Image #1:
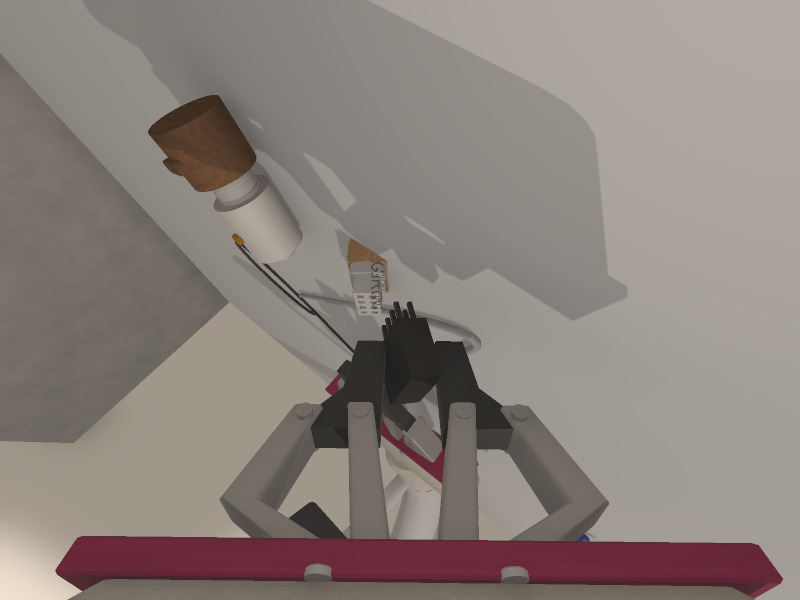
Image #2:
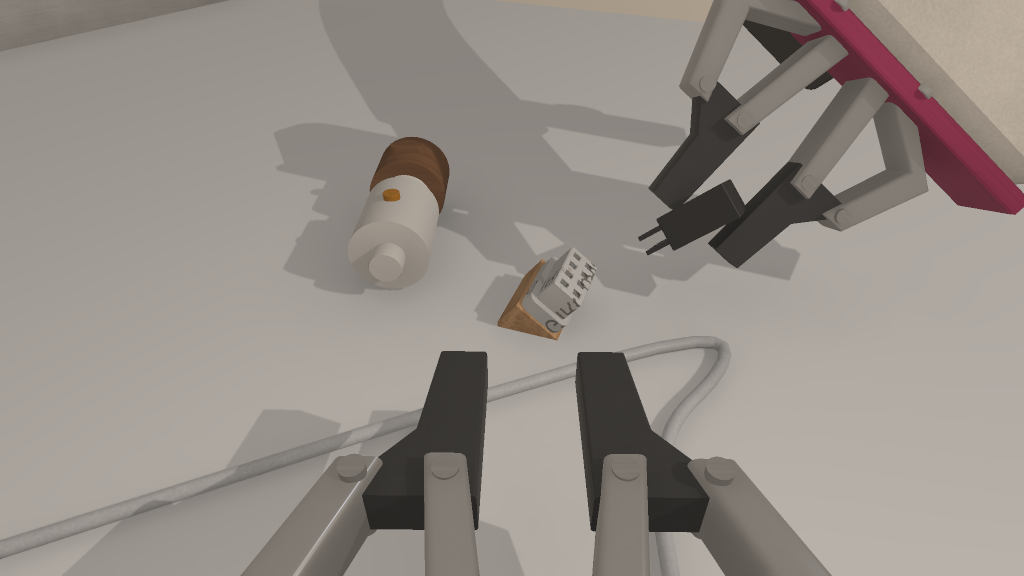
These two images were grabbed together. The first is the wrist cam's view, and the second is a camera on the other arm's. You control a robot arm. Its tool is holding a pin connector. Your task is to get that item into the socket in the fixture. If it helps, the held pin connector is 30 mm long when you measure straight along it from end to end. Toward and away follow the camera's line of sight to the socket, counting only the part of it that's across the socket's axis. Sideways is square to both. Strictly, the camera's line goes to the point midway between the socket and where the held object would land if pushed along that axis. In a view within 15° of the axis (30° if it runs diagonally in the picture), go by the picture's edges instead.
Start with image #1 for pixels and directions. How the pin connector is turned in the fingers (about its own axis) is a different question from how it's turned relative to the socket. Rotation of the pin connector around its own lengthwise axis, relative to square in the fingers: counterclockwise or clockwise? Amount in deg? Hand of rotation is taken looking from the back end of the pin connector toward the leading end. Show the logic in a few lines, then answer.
Across its leading end, its midline runs from [387, 314] to [404, 314]
Square in the fingers, that would run from [387, 316] to [404, 313]
So it's rolled about 19° clockwise
So: 19° clockwise
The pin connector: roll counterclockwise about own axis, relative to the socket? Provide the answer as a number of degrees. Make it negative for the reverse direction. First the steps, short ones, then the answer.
Across its leading end, its midline runs from [387, 314] to [404, 314]
Matched to the socket, that would run from [387, 316] to [404, 313]
So it's rolled about 20° clockwise
So: -20
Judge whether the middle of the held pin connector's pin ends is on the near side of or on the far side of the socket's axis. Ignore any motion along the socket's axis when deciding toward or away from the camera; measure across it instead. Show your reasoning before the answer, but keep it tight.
Image #1: leading end at [395, 314], socket at [367, 305]
Image #2: leading end at [649, 242], socket at [577, 274]
Let g be the gap along the axis, d the offset away from image #1's camera, and s the offset to the right in image #1
s ≈ 11.3 mm
In image #1 it looks 2.8 mm out along the axis: 0.9 g + 0.44 d - 0.02 s = 2.8
In image #2 it looks 24.6 mm out along the axis: 0.83 g - 0.55 d + 0.11 s = 24.6
Solving: g = 13.9 mm, d = -21.5 mm
So: near side
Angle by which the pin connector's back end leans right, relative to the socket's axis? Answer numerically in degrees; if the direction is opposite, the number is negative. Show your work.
Leading end at [395, 314]
20 mm back along its center line: [408, 363]
If it were straight, that would be at [395, 367]
The difference has a component of 12.9 px right
At about 2.93 px/mm, that's 12.9 / 2.93 = 4.4 mm
Its back end leans asin(4.4 / 20) = 13° that way, so its leading end points left
So: 13
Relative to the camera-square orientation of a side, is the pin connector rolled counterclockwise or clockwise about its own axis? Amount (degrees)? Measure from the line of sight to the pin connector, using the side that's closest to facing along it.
26° clockwise
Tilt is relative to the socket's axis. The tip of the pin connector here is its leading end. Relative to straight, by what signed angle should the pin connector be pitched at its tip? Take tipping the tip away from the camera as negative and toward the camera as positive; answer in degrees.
+8°
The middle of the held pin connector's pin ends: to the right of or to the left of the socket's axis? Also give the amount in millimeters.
11.3 mm right
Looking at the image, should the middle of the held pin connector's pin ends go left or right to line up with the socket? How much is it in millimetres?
11.3 mm left
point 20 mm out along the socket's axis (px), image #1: [365, 348]
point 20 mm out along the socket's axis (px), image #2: [621, 237]
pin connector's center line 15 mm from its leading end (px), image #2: [690, 220]
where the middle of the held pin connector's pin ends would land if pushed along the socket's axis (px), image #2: [619, 265]
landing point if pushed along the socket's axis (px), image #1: [396, 282]
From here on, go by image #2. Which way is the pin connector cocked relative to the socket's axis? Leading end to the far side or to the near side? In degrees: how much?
10° to the near side
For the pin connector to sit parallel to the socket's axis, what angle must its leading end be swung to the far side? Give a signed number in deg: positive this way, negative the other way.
10
